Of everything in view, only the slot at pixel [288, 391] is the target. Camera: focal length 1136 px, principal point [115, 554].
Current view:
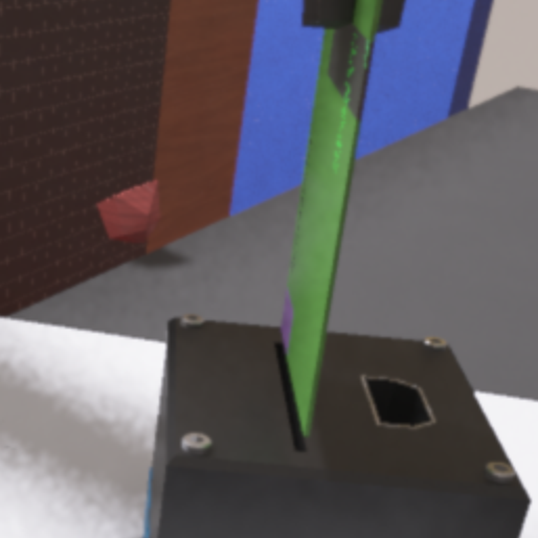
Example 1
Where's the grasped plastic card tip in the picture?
[293, 377]
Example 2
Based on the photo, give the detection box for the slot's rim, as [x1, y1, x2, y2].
[273, 341, 307, 452]
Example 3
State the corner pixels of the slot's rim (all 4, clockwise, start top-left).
[273, 341], [283, 342], [307, 452], [294, 451]
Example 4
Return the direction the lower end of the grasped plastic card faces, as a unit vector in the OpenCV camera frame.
[-0.06, 0.84, 0.54]
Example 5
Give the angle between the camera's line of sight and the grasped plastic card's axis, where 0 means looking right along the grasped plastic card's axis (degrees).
67°
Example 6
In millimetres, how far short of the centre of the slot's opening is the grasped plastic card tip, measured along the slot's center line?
7.2 mm
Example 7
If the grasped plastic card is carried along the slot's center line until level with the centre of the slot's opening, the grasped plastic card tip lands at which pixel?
[287, 409]
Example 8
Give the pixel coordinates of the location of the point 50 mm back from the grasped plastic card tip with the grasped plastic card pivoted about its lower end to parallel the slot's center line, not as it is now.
[340, 117]
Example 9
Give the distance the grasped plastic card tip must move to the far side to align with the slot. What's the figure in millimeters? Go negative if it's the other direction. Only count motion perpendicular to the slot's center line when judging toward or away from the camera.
9.2
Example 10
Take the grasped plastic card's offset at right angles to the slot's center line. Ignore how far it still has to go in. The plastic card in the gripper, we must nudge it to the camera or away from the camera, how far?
Away from the camera, 9.2 mm.
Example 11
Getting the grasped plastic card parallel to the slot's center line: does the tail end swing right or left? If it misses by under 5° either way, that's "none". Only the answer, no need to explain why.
none
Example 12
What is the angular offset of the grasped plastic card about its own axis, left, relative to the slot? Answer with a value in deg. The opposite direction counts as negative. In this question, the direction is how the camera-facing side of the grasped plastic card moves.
0
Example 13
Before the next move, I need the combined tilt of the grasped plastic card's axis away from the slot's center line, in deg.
1°
